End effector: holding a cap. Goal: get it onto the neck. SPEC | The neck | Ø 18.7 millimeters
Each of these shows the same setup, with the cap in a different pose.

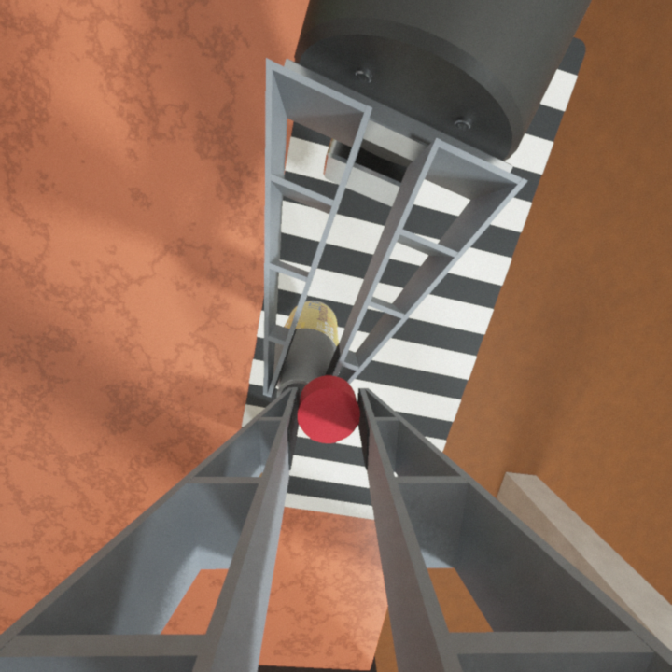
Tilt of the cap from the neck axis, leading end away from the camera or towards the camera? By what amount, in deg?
2° away
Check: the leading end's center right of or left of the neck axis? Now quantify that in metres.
0.0133 m right
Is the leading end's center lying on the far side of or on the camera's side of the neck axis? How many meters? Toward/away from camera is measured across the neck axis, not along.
0.0021 m to the camera's side
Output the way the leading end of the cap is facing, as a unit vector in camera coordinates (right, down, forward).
[-0.04, -0.29, 0.96]

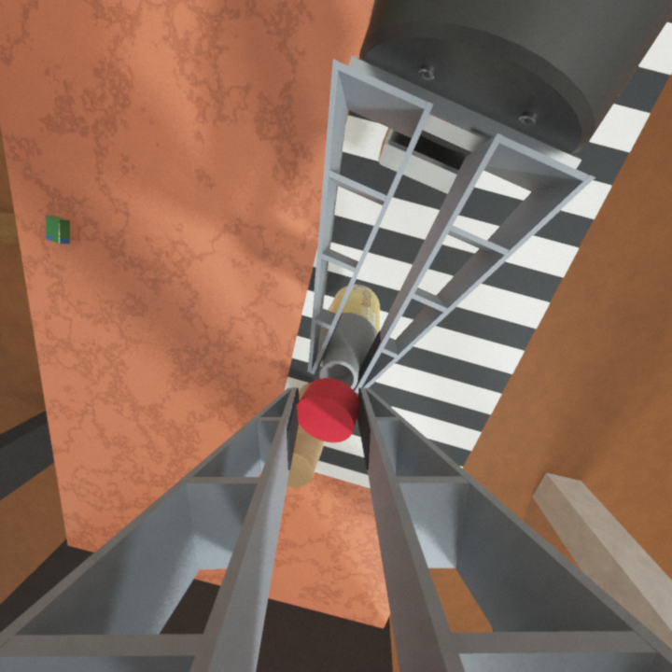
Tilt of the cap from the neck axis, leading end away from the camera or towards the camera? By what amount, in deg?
9° towards
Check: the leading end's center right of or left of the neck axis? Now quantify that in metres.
0.0001 m right
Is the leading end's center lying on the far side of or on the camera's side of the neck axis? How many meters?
0.0007 m to the far side
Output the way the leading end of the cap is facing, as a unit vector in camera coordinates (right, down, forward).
[0.30, -0.48, 0.82]

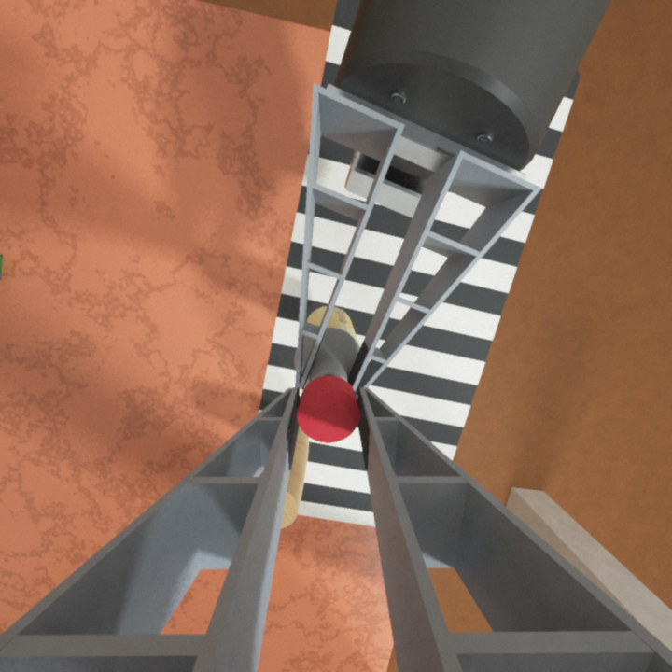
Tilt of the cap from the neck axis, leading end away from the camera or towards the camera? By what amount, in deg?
0°
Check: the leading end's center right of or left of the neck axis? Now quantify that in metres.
0.0000 m
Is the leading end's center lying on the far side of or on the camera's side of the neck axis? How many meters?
0.0000 m
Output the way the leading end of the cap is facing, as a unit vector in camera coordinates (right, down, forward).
[-0.01, -0.27, 0.96]

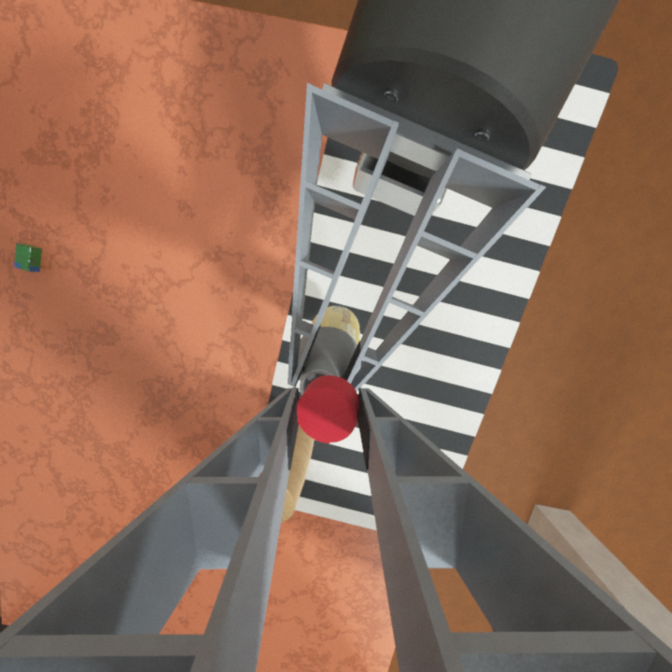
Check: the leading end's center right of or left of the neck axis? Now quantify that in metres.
0.0067 m right
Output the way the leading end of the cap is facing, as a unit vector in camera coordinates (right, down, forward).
[0.18, -0.26, 0.95]

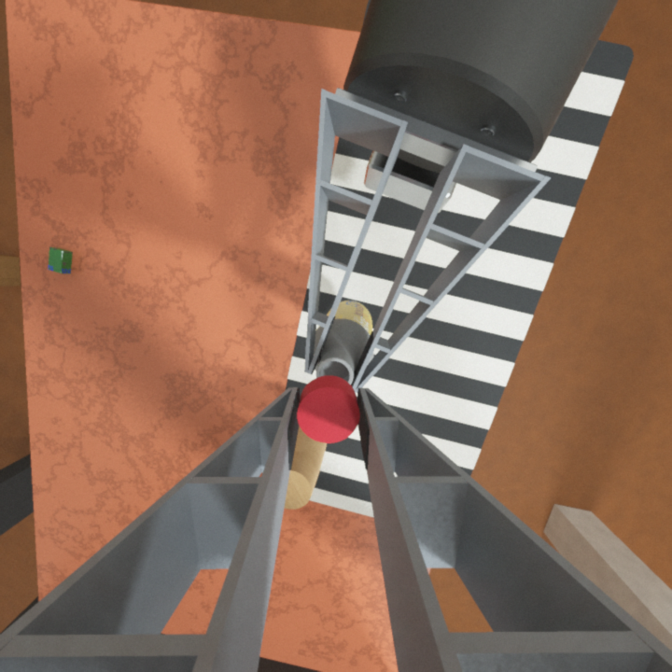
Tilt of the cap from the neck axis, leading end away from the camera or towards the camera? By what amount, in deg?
2° away
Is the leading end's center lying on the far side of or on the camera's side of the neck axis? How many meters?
0.0030 m to the far side
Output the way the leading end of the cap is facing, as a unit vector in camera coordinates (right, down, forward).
[-0.01, -0.27, 0.96]

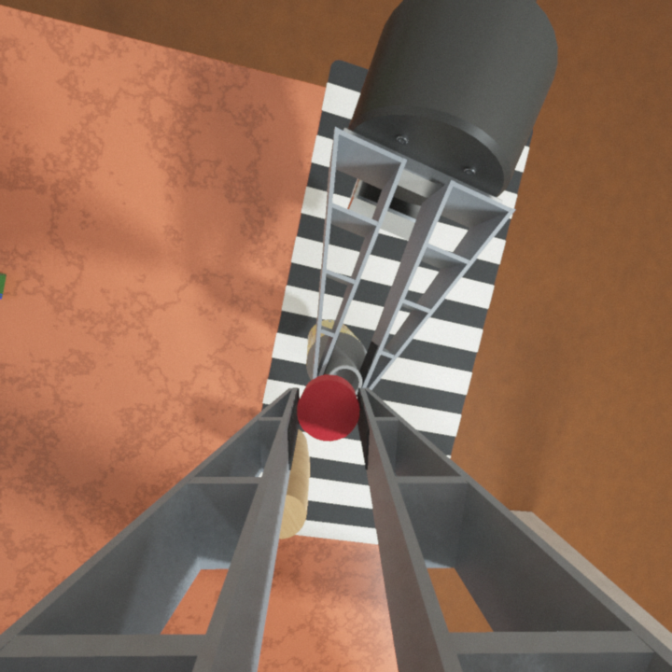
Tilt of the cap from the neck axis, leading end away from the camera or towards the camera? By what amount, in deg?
7° away
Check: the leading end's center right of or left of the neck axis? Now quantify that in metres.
0.0094 m left
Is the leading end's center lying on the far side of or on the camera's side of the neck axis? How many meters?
0.0024 m to the camera's side
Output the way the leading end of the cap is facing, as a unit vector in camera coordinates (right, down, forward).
[0.01, -0.07, 1.00]

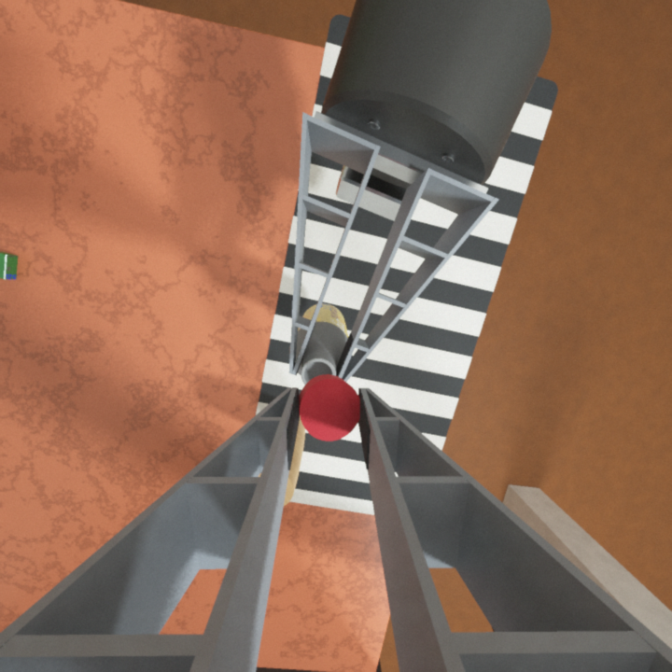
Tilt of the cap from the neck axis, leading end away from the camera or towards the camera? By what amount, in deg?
15° away
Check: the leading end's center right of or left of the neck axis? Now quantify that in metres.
0.0045 m right
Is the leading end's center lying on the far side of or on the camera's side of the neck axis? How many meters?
0.0003 m to the camera's side
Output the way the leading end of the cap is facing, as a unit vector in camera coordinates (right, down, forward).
[-0.17, -0.02, 0.99]

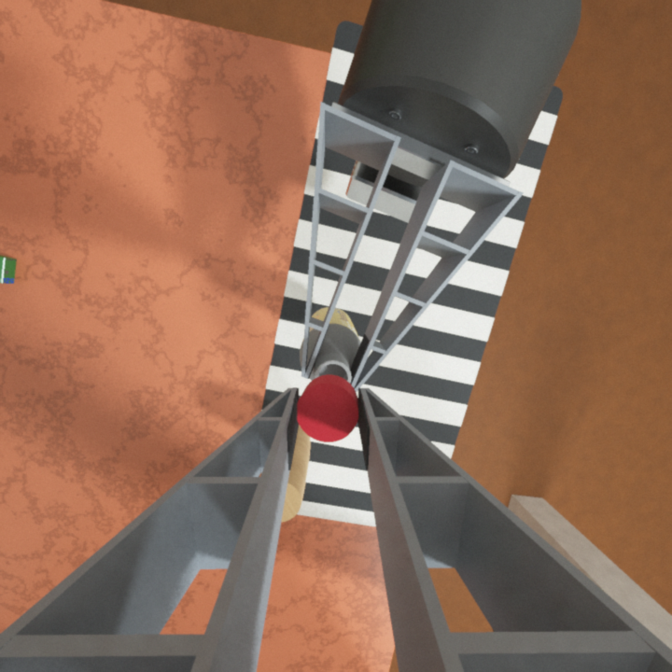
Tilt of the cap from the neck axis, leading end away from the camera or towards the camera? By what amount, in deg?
5° away
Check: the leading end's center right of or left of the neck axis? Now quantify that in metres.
0.0018 m left
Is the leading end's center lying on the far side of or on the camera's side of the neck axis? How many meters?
0.0019 m to the far side
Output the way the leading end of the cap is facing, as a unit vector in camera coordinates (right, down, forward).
[0.09, -0.16, 0.98]
